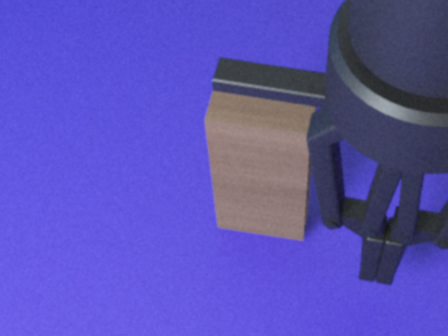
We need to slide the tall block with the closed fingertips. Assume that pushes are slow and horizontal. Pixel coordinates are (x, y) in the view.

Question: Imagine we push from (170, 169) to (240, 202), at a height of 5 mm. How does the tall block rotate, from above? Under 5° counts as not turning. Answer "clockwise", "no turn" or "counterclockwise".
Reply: no turn

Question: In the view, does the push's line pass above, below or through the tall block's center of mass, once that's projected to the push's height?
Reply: Through it
